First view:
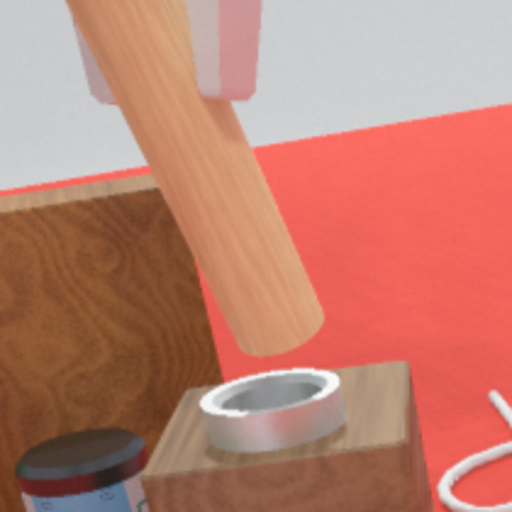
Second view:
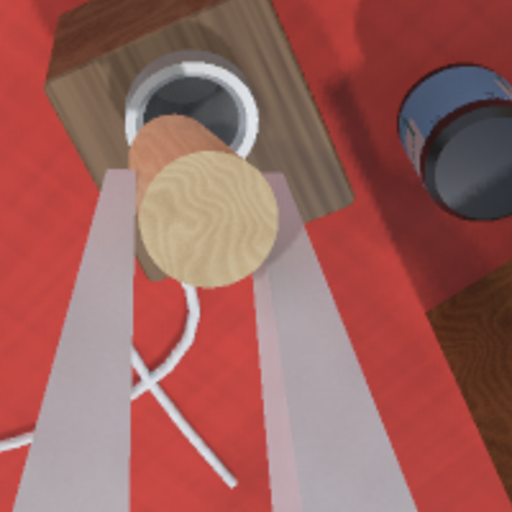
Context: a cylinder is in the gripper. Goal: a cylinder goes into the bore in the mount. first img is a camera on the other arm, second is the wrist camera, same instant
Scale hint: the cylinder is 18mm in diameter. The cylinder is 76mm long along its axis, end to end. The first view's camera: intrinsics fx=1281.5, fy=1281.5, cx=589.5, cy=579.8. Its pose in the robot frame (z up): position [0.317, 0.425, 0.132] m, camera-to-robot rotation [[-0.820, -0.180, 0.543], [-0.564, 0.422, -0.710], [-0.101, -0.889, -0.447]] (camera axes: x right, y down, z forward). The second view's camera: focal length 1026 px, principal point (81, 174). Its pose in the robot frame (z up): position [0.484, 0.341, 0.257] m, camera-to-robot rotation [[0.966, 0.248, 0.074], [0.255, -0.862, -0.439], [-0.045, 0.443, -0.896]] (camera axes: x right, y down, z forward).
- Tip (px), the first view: (281, 329)
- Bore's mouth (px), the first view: (270, 391)
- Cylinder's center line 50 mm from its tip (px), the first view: (169, 91)
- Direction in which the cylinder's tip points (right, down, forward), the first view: [0.22, 0.69, 0.69]
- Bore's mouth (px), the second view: (191, 124)
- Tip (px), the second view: (173, 158)
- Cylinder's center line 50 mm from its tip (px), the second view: (192, 192)
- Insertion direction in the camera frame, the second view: [0.04, -0.44, 0.90]
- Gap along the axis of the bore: 12 mm
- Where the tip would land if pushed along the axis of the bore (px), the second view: (171, 133)
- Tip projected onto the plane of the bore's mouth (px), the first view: (293, 388)
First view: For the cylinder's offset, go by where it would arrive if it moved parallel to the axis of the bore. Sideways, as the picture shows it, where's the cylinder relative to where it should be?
Too far right
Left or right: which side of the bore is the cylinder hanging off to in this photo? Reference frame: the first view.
right
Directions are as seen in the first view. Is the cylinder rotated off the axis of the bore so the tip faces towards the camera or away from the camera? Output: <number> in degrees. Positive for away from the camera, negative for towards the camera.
16
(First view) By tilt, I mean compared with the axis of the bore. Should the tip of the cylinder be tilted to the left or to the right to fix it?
The tip should be tilted to the left.
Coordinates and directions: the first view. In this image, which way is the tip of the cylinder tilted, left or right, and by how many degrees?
Right, 12 degrees
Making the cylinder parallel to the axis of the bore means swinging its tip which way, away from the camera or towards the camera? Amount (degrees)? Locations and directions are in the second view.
Towards, 19 degrees
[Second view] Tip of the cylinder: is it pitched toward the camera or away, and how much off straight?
Away, 19°
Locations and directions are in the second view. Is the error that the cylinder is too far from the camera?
Yes
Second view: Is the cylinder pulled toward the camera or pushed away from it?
pushed
